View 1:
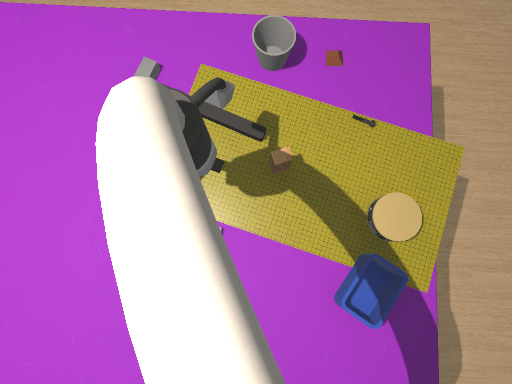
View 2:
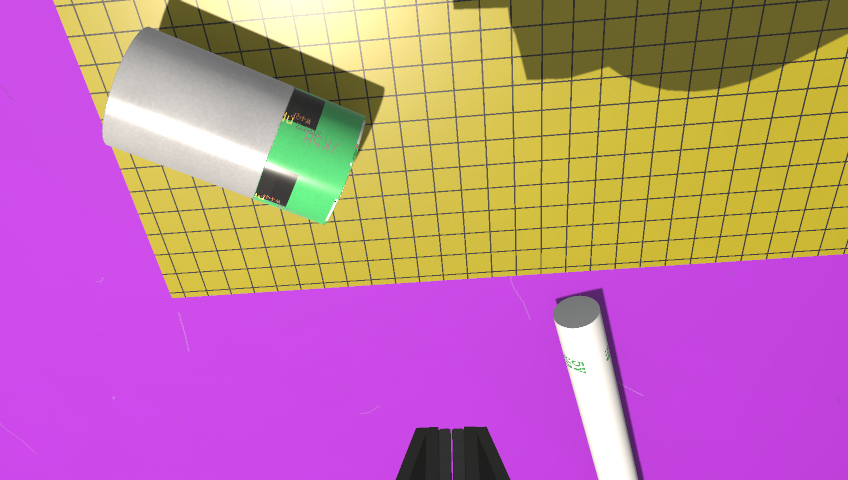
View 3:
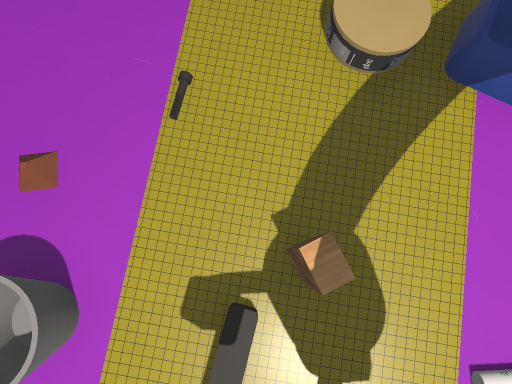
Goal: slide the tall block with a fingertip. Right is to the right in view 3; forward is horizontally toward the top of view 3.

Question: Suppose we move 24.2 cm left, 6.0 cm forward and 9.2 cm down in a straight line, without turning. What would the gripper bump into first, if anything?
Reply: The cup
